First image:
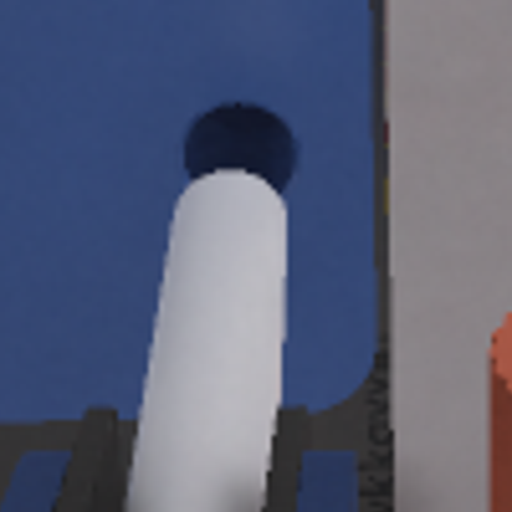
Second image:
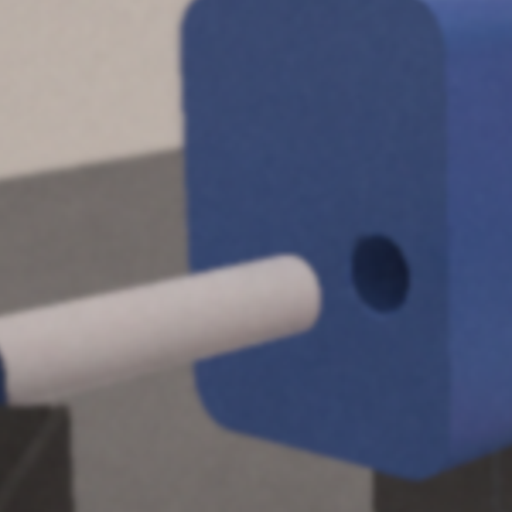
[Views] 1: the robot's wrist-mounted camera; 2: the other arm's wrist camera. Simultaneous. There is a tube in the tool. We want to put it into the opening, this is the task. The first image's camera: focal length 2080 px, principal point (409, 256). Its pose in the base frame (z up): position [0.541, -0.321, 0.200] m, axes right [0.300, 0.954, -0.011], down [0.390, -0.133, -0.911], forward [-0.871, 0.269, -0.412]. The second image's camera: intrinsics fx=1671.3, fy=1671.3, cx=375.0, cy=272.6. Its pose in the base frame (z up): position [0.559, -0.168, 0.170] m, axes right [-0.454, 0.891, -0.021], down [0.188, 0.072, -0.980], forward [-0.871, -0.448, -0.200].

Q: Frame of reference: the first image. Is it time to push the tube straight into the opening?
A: Yes. It's lined up and straight, so push it straight in.
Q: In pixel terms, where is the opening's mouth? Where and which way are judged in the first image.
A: (239, 159)
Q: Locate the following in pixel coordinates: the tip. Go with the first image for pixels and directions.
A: (230, 223)
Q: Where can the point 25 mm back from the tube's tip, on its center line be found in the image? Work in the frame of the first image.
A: (218, 339)
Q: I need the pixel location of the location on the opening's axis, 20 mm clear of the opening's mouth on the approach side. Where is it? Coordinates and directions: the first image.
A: (231, 236)
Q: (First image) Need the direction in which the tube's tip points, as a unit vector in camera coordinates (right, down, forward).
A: [-0.04, -0.41, 0.91]
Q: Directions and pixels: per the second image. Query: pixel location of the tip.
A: (291, 293)
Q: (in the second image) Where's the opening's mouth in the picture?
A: (376, 275)
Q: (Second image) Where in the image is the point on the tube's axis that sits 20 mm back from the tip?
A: (184, 319)
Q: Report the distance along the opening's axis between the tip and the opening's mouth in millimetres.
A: 17.5 mm
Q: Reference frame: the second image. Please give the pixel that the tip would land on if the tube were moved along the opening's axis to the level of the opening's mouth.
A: (375, 273)
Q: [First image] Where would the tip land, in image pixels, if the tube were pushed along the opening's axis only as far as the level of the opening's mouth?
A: (237, 156)
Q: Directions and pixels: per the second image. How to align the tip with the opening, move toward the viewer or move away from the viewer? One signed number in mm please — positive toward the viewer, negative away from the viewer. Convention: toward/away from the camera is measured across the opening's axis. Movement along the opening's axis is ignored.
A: +0.1
